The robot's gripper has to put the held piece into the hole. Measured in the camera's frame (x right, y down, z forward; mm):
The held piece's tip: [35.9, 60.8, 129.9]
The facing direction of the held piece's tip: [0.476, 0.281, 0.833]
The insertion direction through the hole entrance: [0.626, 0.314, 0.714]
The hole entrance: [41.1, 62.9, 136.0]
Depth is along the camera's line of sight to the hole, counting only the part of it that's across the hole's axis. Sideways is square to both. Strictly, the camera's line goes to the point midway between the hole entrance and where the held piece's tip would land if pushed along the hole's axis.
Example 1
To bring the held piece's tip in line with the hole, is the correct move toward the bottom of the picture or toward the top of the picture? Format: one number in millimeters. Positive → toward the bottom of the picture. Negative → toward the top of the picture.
-0.6
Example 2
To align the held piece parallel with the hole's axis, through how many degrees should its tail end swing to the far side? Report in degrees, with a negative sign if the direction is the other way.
10
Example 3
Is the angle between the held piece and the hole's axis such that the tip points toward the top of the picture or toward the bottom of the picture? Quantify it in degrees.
5° up
